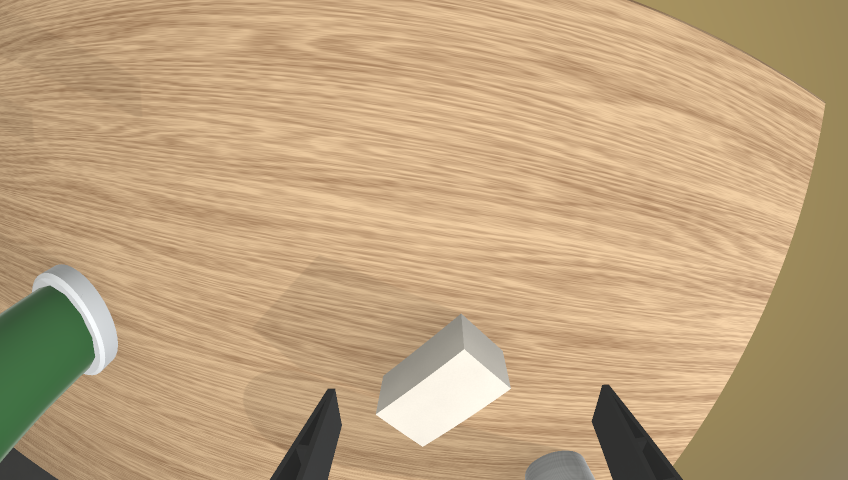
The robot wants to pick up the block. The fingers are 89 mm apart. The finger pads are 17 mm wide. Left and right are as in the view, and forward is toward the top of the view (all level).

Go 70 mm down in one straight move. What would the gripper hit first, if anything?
Nothing
